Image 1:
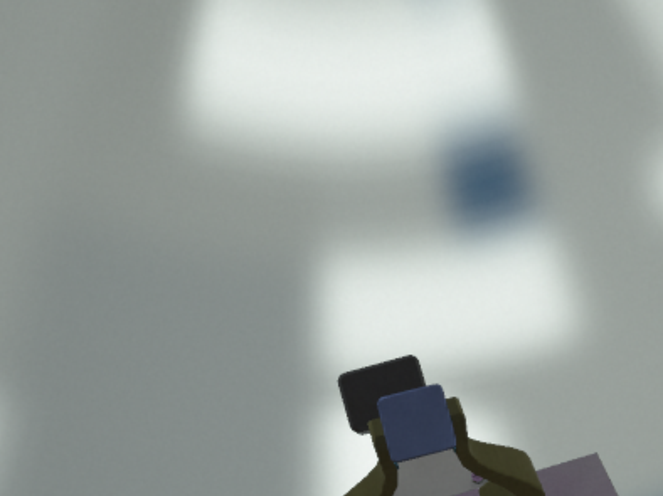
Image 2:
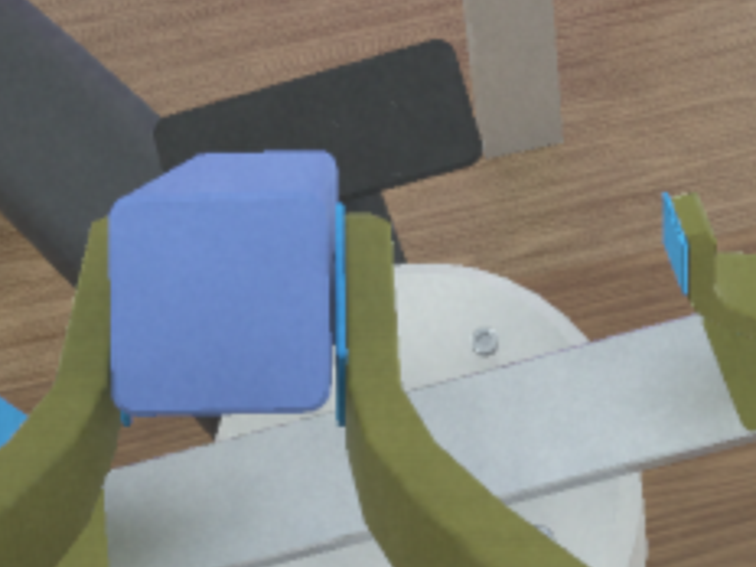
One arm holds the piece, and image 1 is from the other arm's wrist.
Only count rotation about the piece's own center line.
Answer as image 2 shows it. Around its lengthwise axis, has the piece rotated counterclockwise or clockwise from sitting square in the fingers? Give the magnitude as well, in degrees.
counterclockwise, 2 degrees
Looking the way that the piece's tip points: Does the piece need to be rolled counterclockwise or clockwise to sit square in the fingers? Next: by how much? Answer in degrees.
clockwise, 2 degrees
